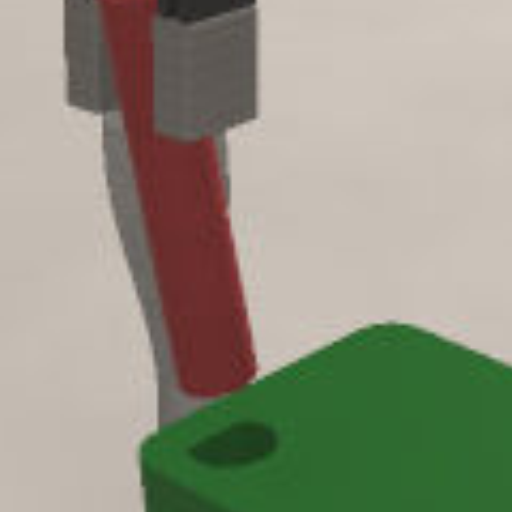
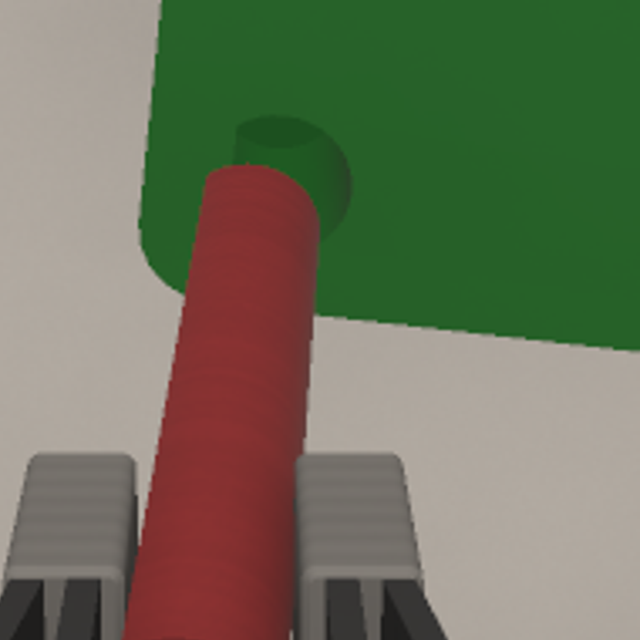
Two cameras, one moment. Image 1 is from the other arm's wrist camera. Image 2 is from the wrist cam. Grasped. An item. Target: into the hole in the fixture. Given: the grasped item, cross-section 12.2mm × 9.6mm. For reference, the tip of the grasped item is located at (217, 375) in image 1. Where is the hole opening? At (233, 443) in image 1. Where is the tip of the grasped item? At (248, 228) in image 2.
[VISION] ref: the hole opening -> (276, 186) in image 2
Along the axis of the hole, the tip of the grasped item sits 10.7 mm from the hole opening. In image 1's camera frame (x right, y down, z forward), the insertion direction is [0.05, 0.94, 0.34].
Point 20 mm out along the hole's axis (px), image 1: (221, 324)
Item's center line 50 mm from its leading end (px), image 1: (156, 69)
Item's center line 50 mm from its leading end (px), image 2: (199, 590)
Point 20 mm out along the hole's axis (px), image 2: (273, 277)
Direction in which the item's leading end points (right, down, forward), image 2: [0.07, -0.41, 0.91]
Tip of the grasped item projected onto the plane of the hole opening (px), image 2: (251, 182)
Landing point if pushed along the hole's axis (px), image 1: (223, 438)
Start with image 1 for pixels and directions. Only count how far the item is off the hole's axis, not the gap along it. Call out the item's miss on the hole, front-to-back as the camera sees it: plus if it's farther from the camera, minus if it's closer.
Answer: +1.9 mm
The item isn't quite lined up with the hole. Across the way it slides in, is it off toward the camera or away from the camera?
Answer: away
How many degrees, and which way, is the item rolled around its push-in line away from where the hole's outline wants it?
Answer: 6° counterclockwise.
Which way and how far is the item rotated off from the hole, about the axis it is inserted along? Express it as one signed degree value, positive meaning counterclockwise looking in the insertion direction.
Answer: +6°
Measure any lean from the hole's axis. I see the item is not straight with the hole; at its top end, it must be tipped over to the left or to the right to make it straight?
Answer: It must be tipped to the right.
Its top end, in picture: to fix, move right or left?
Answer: right
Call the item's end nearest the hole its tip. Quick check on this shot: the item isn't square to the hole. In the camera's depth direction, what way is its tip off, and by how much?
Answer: Away from the camera, 2°
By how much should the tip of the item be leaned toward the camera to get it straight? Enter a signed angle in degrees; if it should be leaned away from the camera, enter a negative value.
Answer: 2°
